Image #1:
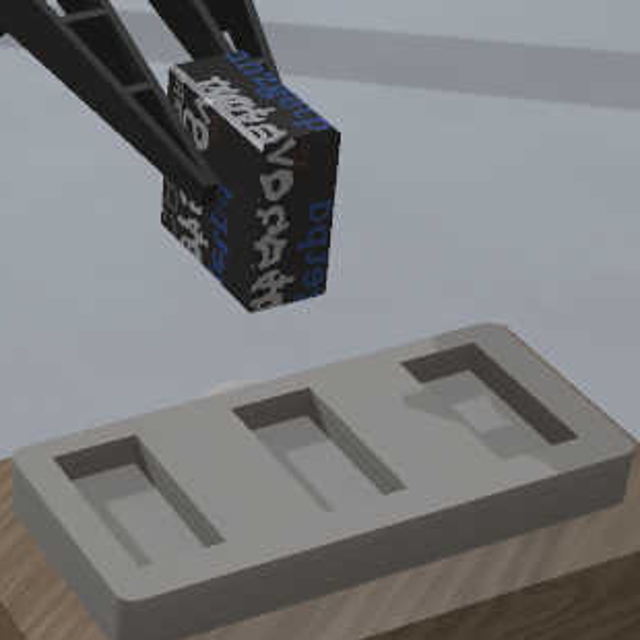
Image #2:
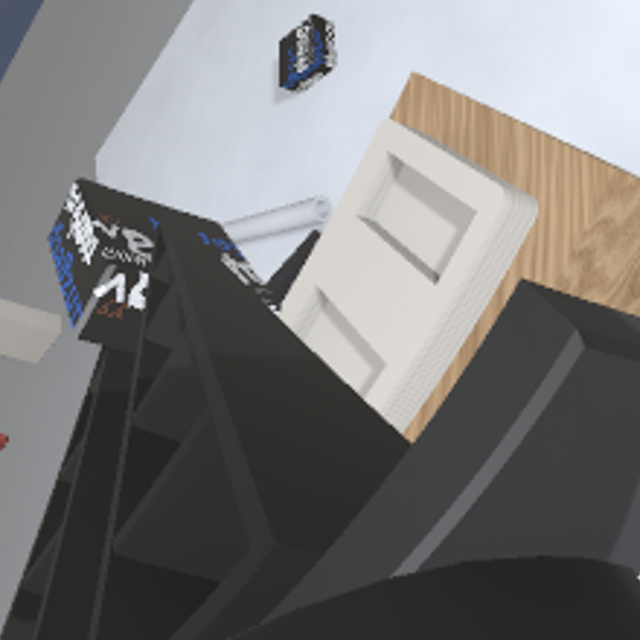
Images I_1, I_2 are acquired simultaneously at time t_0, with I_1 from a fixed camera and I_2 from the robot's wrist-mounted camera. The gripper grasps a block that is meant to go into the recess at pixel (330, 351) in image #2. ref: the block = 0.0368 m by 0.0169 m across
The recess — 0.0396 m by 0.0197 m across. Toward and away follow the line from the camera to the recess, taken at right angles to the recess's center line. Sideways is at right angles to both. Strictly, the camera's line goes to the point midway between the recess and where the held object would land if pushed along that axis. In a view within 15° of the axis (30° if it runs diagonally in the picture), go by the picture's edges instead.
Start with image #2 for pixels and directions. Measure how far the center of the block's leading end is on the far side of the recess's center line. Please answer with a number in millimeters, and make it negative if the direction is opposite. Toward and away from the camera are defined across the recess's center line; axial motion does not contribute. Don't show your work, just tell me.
-16.6
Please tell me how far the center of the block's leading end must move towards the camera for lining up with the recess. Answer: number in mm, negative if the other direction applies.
-16.6
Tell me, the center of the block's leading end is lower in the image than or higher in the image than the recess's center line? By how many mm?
Higher, 8.9 mm
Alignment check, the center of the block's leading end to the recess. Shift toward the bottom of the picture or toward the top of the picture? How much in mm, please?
Down, 8.9 mm
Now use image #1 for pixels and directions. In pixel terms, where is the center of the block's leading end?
[240, 261]
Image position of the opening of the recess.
[317, 447]
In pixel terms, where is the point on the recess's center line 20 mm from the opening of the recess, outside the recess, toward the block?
[325, 369]
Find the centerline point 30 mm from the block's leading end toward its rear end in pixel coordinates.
[250, 129]
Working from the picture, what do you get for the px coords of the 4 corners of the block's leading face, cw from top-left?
[167, 228], [231, 213], [318, 296], [251, 313]
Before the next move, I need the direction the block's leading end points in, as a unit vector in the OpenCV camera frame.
[0.00, 0.81, 0.58]
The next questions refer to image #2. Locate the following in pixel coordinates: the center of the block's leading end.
[232, 293]
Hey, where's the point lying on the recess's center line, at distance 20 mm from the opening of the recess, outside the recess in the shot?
[269, 340]
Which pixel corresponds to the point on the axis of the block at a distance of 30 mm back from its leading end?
[107, 260]
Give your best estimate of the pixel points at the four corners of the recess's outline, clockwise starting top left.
[315, 283], [387, 364], [345, 425], [282, 339]
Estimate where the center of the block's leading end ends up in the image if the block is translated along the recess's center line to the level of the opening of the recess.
[380, 324]
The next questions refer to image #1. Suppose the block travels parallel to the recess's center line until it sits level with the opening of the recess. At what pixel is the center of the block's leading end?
[227, 438]
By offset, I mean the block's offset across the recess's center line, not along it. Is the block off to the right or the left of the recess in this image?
The left
